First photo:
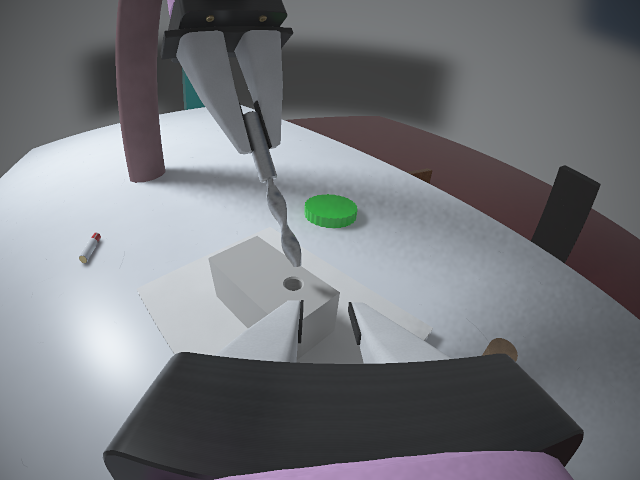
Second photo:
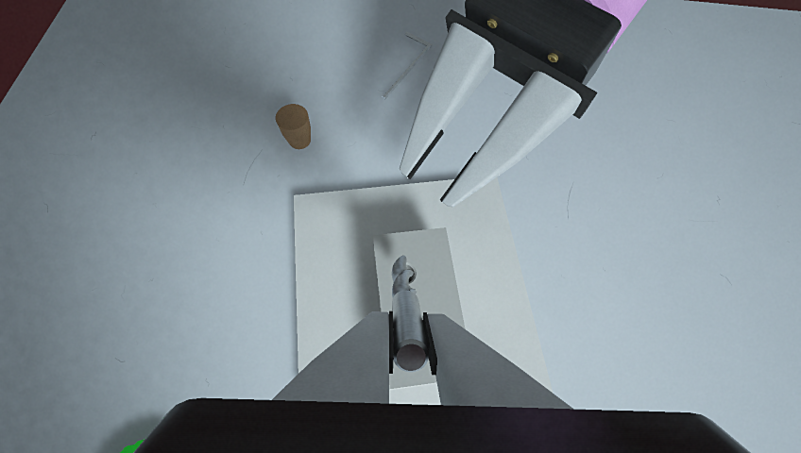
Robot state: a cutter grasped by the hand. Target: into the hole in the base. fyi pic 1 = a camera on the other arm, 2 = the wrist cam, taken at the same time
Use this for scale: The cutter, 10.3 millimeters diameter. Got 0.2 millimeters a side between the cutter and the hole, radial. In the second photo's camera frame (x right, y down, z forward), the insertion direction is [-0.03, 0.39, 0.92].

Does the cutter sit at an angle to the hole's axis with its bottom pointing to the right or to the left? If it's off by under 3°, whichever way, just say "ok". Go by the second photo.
Left

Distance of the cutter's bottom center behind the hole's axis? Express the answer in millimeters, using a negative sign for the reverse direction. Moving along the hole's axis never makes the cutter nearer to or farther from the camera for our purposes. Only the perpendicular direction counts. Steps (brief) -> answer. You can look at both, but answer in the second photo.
The second photo: bottom at [401, 264], hole at [404, 273]
The first photo: bottom at [297, 265], hole at [293, 283]
Let g be the gap along the axis, d the offset away from the second photo's camera, and s the offset to the right in the second photo
s ≈ -2.2 mm
In the second photo it looks 4.2 mm out along the axis: 0.29 g + 0.96 d + 0.02 s = 4.2
In the first photo it looks 10.4 mm out along the axis: 0.74 g - 0.59 d - 0.32 s = 10.4
Solving: g = 13.4 mm, d = 0.4 mm
Answer: 0.4

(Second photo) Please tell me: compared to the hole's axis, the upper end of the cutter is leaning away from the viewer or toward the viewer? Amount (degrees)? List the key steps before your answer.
Bottom at [401, 264]
50 mm back along its center line: [405, 300]
If it were straight, that would be at [405, 225]
The difference has a component of 67.3 px toward the viewer
At about 2.41 px/mm, that's 67.3 / 2.41 = 27.9 mm
Its upper end leans asin(27.9 / 50) = 34° that way, so its bottom points away from the viewer
Answer: Toward, 34°

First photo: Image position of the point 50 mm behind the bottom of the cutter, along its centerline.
[270, 182]

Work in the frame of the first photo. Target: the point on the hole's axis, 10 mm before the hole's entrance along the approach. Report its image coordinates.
[293, 270]

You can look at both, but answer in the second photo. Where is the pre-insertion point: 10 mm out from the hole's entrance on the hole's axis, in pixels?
[405, 267]

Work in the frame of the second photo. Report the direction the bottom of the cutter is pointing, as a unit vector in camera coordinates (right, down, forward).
[-0.02, -0.19, 0.98]

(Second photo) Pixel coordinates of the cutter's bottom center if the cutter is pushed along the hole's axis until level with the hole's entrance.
[400, 272]

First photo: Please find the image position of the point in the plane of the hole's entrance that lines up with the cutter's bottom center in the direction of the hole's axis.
[297, 282]
